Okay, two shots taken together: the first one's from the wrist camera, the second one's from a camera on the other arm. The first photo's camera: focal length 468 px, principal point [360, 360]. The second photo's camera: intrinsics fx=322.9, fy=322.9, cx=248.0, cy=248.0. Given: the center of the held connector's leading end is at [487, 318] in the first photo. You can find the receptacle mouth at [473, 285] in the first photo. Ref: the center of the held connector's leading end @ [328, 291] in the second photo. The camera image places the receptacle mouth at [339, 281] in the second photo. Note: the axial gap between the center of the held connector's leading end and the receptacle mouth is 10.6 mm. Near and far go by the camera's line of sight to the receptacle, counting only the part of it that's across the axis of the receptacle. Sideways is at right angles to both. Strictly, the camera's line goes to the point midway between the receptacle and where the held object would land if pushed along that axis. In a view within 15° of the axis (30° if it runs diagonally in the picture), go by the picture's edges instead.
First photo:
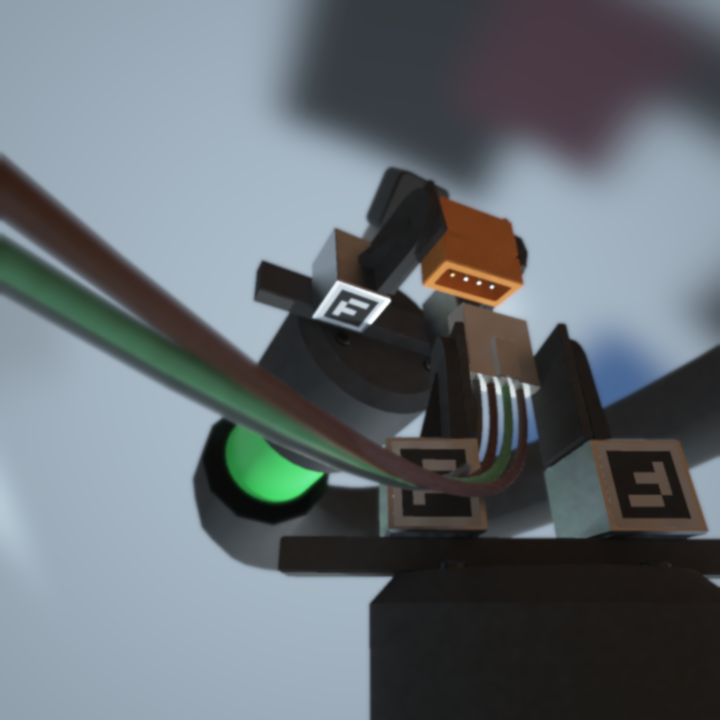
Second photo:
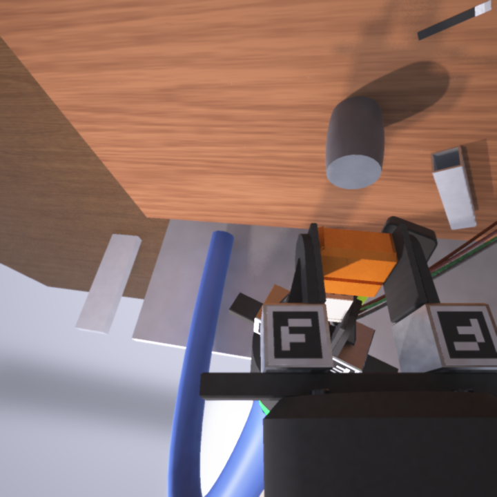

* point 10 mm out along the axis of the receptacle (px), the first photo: [477, 317]
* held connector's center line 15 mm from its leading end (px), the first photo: [495, 371]
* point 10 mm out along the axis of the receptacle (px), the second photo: [333, 294]
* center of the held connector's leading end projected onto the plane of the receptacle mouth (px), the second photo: [334, 276]
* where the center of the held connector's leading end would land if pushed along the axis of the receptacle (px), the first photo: [482, 283]

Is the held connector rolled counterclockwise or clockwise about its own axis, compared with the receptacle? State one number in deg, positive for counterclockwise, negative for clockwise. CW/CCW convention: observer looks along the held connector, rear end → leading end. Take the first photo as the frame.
0

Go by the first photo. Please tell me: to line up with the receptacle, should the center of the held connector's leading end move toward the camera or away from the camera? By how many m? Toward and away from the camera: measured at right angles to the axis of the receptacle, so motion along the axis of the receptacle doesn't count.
0.000 m

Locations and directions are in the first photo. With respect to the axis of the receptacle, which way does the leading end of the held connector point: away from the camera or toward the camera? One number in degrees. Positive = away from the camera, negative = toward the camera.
0

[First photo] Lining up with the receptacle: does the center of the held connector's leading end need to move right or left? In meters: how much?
left, 0.002 m

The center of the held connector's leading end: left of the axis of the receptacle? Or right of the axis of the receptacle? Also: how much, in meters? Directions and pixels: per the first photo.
right, 0.002 m

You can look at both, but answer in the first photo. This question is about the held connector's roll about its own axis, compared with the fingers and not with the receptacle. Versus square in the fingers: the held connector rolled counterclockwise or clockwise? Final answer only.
clockwise
